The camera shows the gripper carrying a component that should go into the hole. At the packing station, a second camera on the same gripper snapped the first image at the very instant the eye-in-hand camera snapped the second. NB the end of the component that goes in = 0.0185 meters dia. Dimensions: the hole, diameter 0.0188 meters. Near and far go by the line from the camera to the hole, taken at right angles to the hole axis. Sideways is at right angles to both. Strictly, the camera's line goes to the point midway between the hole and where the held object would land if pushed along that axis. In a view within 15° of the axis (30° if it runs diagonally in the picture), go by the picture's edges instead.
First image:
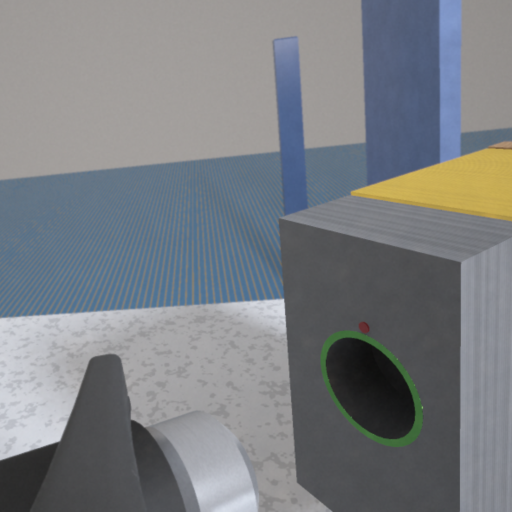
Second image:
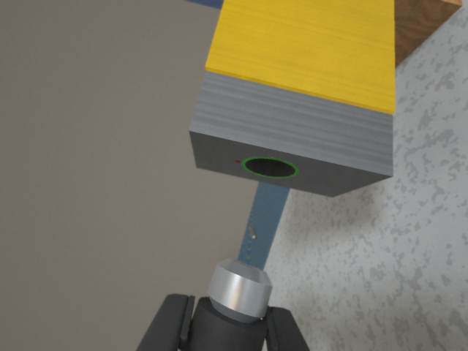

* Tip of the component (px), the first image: [229, 471]
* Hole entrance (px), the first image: [366, 387]
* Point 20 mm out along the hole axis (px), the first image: [289, 434]
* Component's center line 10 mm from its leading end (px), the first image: [172, 495]
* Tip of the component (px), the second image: [247, 265]
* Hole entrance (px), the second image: [269, 168]
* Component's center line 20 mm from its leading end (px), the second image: [225, 334]
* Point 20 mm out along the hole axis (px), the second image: [261, 221]
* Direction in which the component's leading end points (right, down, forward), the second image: [0.33, -0.90, 0.28]
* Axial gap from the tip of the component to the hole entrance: 34.8 mm
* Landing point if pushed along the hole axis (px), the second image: [264, 164]
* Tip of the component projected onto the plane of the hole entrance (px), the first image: [378, 380]

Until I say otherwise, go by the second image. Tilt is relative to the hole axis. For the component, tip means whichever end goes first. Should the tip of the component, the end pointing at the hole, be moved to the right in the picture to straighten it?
No

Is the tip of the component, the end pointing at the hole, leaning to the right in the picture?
Yes

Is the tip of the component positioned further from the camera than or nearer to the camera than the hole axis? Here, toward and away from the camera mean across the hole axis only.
Nearer

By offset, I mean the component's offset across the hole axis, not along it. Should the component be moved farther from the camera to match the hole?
Yes

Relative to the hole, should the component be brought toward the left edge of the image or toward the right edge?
It should be brought toward the right edge.

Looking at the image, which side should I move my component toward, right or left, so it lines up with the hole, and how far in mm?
Right, 2.1 mm

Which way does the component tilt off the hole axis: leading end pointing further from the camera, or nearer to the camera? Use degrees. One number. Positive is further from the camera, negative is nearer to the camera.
1

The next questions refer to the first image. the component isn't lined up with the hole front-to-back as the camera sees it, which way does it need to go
back, away from the camera

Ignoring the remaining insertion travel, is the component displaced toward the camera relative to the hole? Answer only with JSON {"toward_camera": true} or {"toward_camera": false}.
{"toward_camera": true}
